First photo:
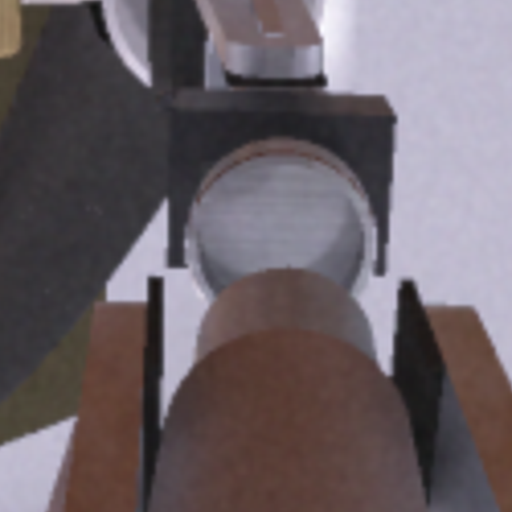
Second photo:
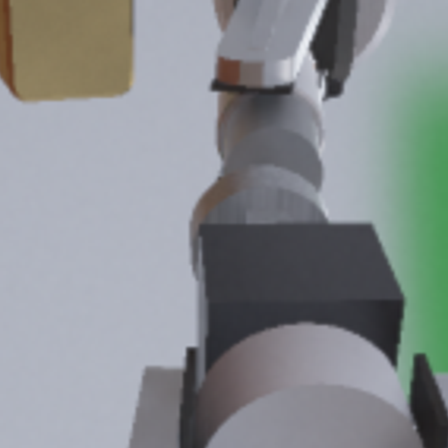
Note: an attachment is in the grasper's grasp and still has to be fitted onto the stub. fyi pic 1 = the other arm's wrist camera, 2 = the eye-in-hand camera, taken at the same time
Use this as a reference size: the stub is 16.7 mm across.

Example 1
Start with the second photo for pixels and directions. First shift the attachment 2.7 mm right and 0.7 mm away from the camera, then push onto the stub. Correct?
No. Swing the attachment's rear end 5 deg left, pivoting on its leading end. Then make that move, and slide it straight on.
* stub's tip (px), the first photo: [285, 352]
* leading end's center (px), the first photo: [280, 247]
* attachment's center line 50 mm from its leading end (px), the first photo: [278, 162]
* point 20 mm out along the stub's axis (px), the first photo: [284, 279]
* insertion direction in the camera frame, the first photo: [-0.06, 0.36, -0.93]
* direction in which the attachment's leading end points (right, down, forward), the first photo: [-0.06, 0.29, -0.96]
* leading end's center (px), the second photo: [258, 230]
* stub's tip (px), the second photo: [273, 176]
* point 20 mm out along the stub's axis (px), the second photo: [276, 227]
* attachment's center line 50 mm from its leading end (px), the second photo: [300, 426]
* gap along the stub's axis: 22.5 mm
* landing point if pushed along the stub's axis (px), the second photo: [256, 173]
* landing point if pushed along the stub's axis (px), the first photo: [281, 324]
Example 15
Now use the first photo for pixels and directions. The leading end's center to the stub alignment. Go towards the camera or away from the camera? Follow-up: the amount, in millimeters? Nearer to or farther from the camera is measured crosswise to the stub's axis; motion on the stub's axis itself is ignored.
away, 2.7 mm
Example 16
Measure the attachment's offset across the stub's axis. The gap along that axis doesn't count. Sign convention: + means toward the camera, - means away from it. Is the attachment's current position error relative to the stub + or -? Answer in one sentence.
The error is +.
